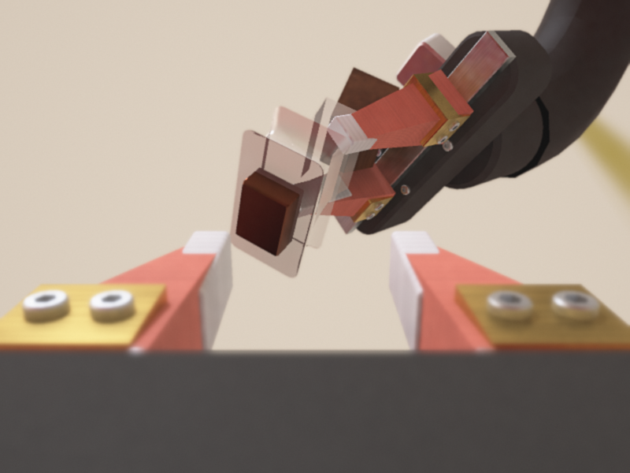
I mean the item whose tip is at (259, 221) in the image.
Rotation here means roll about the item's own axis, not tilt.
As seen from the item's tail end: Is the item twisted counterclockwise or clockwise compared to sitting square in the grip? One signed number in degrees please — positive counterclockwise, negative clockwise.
-18
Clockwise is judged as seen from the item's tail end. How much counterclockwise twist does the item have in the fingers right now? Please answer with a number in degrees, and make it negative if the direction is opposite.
-18
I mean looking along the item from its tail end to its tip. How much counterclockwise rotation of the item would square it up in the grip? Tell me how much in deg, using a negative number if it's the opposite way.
18
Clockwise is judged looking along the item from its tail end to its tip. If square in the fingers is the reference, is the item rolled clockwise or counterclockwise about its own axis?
clockwise
